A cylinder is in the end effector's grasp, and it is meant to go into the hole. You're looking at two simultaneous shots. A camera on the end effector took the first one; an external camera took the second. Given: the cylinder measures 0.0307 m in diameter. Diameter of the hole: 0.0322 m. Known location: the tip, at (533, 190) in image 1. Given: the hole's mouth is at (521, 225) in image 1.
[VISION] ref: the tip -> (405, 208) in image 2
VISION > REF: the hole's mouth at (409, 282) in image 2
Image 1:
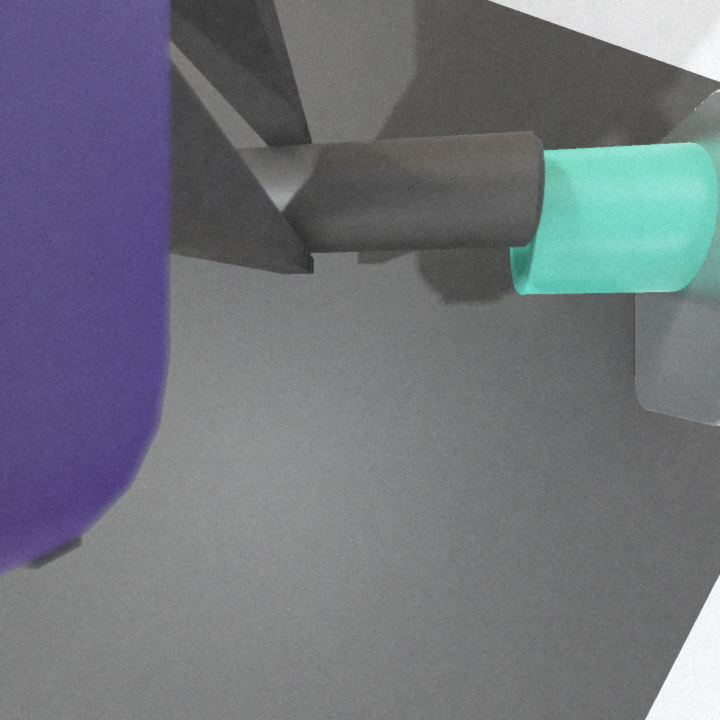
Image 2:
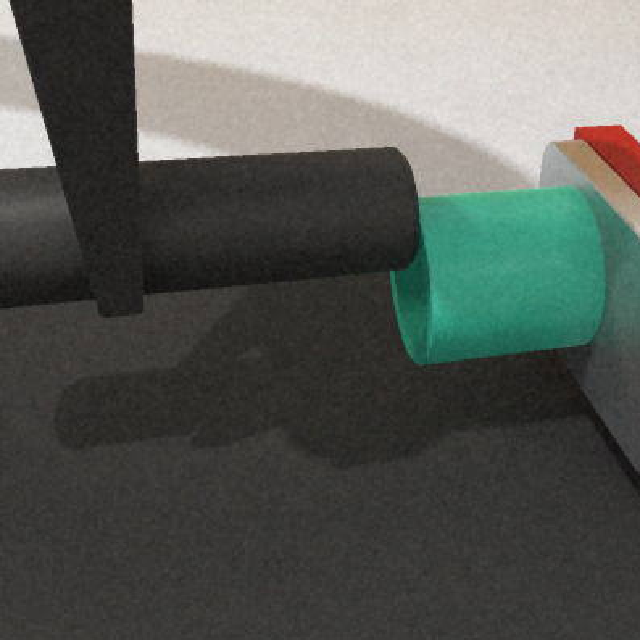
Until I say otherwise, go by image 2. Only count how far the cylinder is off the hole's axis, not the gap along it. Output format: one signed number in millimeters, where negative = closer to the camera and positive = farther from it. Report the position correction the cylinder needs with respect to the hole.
5.0
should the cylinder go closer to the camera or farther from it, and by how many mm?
farther from the camera, 5.0 mm
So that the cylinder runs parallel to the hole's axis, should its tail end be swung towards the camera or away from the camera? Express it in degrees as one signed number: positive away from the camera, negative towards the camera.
0
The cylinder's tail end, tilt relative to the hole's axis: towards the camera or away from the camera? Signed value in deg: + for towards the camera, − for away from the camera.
0
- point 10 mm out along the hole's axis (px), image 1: (488, 226)
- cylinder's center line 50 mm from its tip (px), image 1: (356, 198)
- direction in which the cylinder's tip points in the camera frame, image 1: [0.99, 0.00, -0.13]
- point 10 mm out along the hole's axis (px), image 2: (371, 286)
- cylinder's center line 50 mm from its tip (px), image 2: (200, 224)
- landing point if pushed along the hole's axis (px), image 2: (406, 208)
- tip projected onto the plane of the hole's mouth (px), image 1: (534, 190)
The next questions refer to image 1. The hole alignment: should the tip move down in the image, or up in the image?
down
